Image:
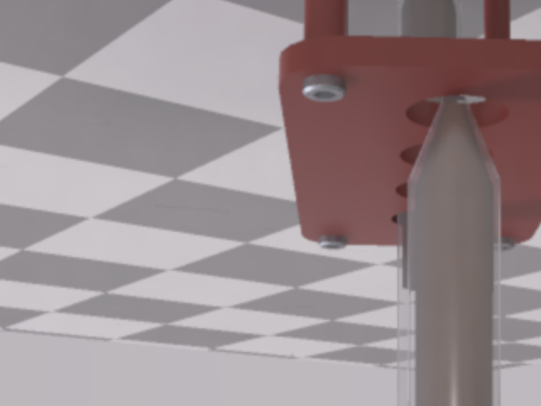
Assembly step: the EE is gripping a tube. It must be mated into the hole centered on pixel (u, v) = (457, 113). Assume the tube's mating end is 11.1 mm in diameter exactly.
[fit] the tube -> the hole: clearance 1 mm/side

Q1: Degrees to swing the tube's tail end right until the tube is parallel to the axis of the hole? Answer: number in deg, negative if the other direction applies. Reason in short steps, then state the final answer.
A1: Tip at (454, 98)
30 mm back along its center line: (454, 347)
If it were straight, that would be at (456, 344)
The difference has a component of 2.8 px left
At about 8.46 px/mm, that's 2.8 / 8.46 = 0.3 mm
Its tail end leans asin(0.3 / 30) = 1° that way, so its tip points right
So: 1

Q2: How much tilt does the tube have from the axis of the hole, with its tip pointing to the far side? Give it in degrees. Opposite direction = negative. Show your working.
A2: If it were straight, the tube would be seen about 70° from end-on
It's seen about 79° from end-on
Its tail end leans 79 - 70 = 9° to the far side, so its tip points to the near side
So: -9

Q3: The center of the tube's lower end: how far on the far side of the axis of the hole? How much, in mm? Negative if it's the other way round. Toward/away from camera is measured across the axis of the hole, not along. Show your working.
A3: Tip at (454, 98), hole at (457, 113)
Gap along the axis ≈ 0.3 mm
Pushed straight in, it lands at (454, 95)
Its miss has a component of 18.3 px to the near side
Scale that way ≈ 2.74 px/mm
Offset = 18.3 / 2.74 = 6.7 mm
So: -6.7
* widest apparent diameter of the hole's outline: 103 px
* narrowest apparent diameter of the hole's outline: 34 px
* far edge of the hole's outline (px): (457, 129)
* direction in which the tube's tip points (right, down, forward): [0.00, -1.00, 0.02]
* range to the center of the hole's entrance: 15.9 cm
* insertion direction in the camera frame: [-0.01, -0.99, 0.17]
